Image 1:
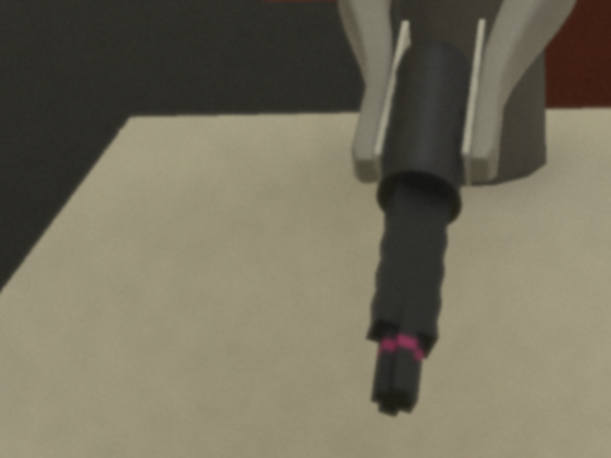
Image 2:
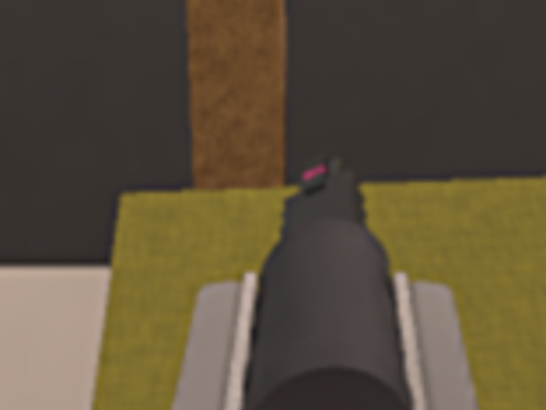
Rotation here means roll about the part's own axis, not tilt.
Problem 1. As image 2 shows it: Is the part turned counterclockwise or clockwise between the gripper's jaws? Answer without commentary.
Counterclockwise
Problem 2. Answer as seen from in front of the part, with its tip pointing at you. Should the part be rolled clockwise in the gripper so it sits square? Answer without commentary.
No
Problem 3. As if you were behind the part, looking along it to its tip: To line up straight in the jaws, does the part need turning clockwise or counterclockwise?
Clockwise
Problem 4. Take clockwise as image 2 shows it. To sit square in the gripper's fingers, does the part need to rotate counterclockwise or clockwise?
Clockwise
